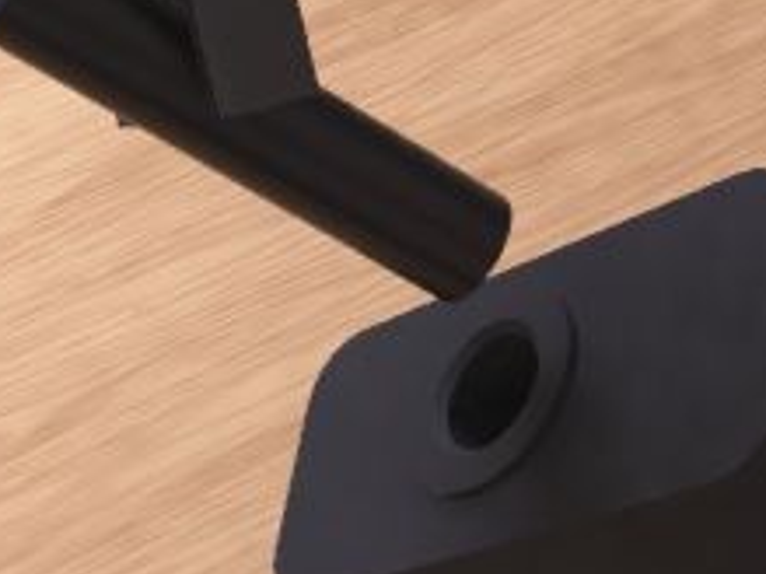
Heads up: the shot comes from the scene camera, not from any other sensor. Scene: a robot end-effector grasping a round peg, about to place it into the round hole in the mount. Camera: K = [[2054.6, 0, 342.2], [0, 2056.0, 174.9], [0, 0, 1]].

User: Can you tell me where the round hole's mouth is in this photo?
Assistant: x=484, y=386

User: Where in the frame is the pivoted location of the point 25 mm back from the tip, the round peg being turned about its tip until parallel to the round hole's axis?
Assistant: x=350, y=167

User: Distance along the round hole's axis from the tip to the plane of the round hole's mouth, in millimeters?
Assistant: 19.2 mm

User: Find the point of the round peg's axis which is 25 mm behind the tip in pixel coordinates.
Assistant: x=340, y=170

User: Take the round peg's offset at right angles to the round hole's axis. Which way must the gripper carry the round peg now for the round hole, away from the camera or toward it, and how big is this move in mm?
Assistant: Away from the camera, 6.0 mm.

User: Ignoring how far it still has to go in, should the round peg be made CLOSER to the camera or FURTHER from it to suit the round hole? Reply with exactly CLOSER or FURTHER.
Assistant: FURTHER

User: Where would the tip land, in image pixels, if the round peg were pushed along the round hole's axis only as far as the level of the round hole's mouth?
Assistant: x=561, y=306

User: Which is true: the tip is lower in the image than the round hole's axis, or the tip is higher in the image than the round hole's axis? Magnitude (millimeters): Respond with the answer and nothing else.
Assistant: 16.9 mm higher

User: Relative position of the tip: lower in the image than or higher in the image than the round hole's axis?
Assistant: higher

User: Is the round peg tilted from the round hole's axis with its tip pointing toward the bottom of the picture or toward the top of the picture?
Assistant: up

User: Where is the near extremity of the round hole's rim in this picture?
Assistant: x=515, y=407

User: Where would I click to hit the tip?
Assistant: x=472, y=248

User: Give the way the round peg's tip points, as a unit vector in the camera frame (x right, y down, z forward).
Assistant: [0.80, 0.47, 0.38]

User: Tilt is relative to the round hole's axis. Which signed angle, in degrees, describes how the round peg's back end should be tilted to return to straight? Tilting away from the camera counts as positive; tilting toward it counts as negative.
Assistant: -5°

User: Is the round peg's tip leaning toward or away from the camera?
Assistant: It's leaning toward the camera.

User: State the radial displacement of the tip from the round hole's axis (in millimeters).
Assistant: 18.0
